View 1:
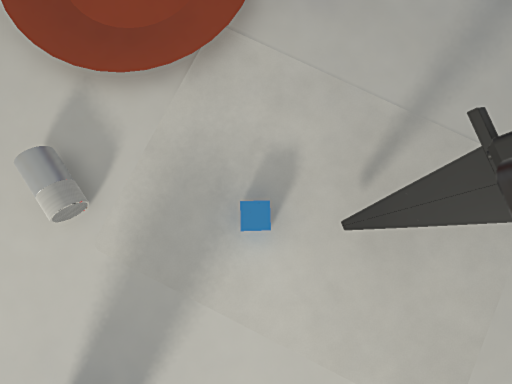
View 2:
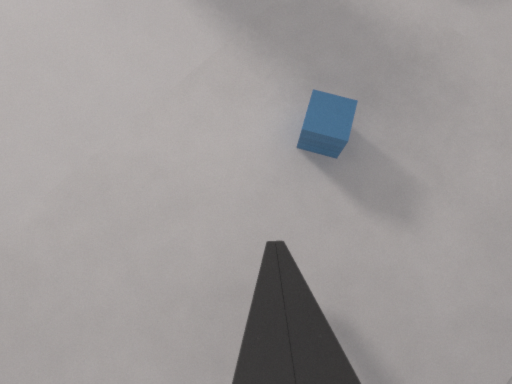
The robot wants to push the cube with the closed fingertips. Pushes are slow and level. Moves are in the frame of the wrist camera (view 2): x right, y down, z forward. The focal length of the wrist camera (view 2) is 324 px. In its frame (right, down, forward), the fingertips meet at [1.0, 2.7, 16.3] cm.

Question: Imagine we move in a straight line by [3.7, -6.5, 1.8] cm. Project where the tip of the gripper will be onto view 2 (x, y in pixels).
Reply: [338, 125]

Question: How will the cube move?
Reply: It slides, and turns counterclockwise by about 30° (seen from above).

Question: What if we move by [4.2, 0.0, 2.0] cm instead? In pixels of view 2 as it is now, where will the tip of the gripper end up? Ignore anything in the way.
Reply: [346, 240]

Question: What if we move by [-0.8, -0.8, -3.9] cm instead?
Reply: [260, 241]
